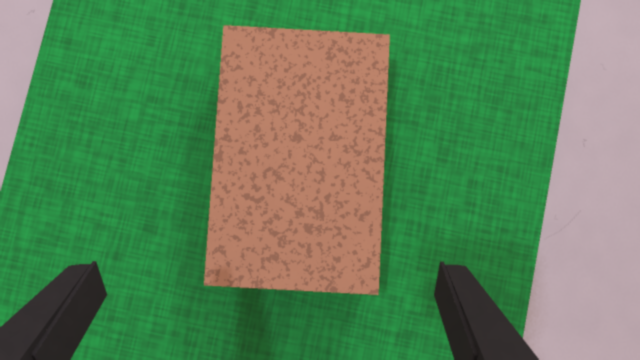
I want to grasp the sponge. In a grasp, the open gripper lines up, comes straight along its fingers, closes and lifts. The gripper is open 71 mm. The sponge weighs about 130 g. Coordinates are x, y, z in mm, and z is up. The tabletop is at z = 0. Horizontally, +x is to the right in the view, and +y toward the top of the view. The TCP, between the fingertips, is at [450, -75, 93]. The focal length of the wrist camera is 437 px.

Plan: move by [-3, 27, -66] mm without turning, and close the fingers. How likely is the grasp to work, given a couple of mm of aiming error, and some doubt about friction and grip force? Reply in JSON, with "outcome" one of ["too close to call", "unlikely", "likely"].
{"outcome": "too close to call"}

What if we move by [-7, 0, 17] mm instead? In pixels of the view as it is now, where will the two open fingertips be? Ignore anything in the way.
[15, 291] and [424, 292]

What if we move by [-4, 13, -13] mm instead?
[114, 214] and [404, 215]
